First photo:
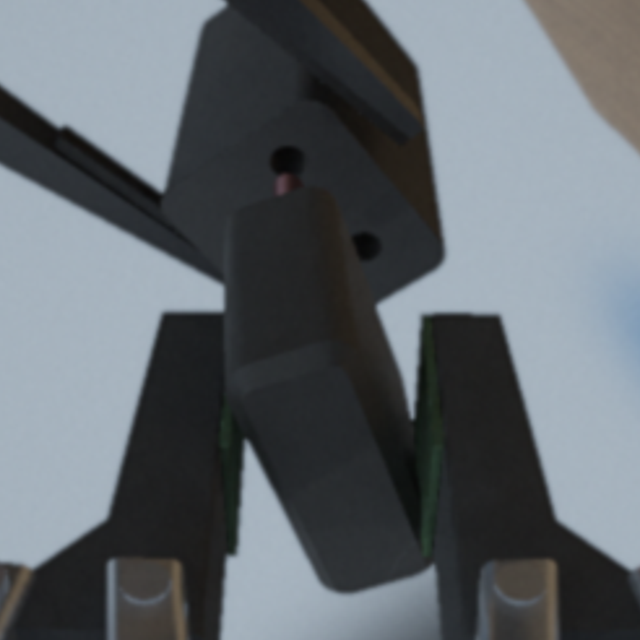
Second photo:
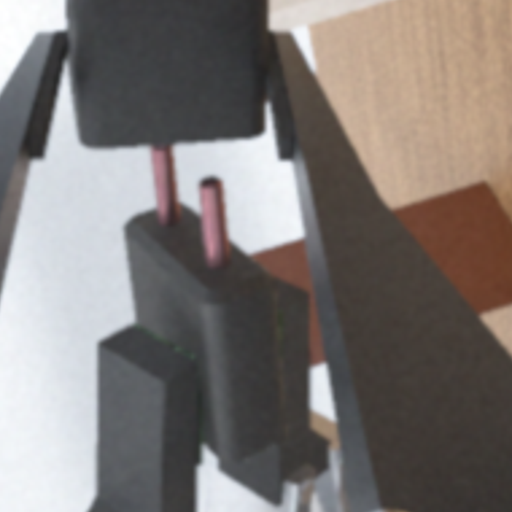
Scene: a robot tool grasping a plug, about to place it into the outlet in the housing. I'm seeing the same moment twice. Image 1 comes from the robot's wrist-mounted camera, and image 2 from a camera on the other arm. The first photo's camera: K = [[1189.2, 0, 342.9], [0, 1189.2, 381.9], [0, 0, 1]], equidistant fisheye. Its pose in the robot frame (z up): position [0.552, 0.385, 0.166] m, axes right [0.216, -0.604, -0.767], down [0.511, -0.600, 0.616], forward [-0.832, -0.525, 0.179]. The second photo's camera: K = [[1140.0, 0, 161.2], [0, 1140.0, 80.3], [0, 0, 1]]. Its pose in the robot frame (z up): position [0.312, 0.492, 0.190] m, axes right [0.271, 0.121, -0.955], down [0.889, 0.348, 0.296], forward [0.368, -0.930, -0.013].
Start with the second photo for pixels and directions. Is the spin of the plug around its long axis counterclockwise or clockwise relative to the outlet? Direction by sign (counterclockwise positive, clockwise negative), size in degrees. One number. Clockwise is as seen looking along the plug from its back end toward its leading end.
-19
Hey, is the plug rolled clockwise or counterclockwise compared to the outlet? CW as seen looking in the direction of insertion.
Clockwise
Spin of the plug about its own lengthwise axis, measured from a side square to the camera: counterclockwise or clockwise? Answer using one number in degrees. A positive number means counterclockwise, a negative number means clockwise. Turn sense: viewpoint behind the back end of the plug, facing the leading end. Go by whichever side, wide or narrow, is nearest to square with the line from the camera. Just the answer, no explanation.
-25
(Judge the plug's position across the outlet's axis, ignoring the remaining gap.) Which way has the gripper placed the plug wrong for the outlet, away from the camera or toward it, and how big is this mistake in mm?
Toward the camera, 1.8 mm.
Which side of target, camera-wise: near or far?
Near.
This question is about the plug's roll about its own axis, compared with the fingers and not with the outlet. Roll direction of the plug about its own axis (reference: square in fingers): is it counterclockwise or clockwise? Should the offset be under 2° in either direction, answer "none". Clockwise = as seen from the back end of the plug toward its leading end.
Counterclockwise
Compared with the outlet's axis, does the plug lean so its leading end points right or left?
Left
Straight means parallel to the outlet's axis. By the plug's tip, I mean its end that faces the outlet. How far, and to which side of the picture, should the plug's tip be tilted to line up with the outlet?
5° to the right
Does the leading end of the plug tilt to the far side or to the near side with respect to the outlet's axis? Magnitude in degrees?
Near side, 1°
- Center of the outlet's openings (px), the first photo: (326, 205)
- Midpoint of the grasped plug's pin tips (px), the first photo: (310, 240)
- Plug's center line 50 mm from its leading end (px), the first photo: (338, 474)
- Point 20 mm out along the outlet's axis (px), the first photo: (326, 283)
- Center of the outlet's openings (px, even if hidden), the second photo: (193, 105)
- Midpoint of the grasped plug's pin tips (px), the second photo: (184, 160)
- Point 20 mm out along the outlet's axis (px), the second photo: (193, 207)
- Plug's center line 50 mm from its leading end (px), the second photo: (210, 395)
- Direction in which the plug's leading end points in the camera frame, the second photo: [-0.11, -0.93, -0.36]
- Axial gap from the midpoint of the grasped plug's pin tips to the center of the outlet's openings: 9.8 mm
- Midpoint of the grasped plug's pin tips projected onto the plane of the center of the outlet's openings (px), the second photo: (184, 109)
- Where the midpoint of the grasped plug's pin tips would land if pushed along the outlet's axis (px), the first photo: (311, 204)
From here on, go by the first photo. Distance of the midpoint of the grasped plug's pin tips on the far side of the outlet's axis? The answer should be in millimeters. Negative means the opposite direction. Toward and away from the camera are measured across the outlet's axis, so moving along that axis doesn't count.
-0.1
